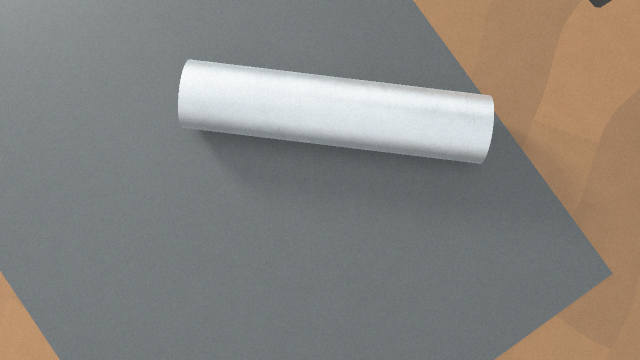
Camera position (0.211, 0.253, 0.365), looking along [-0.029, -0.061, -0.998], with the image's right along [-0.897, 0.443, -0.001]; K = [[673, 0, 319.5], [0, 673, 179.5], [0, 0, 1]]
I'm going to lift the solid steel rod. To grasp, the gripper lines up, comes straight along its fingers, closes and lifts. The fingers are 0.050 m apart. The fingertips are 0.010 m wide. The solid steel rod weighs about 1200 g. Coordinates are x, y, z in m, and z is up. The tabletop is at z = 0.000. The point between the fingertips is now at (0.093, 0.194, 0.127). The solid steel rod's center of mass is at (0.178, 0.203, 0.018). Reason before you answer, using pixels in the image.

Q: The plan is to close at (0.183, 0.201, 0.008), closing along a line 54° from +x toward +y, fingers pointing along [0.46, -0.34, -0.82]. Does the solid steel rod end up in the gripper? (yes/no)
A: Open fingertips: (317, 162) and (333, 70)
Their height above the table: 0.008 m
Way in: clear.
The fingers overlap it by 0.036 m from their tips.
Width at the pads: 0.035 m
Once gripped, the pads press on it head-on.
Weight: about 1200 g
Center of mass: (335, 111)
The pads can hold that.
Answer: yes
